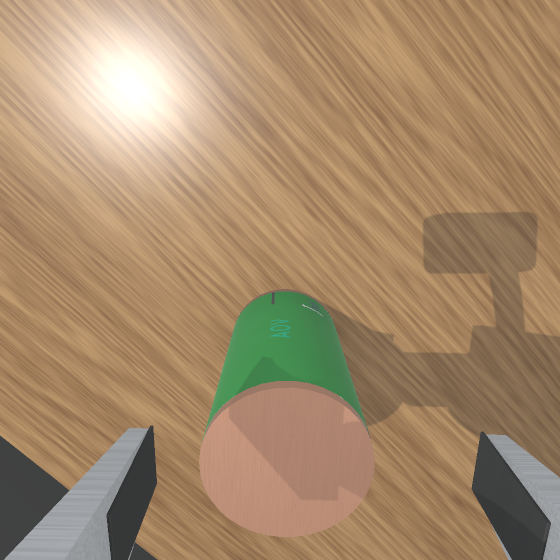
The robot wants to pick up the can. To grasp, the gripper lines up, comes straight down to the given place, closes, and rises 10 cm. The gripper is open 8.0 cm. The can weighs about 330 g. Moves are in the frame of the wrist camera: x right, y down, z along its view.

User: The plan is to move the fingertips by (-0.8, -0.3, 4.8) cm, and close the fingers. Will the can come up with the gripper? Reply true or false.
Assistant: false

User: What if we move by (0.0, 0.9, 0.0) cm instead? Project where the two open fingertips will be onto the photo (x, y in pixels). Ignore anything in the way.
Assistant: (155, 489) and (475, 495)

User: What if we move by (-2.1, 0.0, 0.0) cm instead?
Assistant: (72, 456) and (392, 461)

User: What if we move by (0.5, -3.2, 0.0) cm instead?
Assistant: (174, 327) and (495, 333)

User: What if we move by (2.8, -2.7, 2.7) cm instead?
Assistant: (268, 332) and (525, 337)
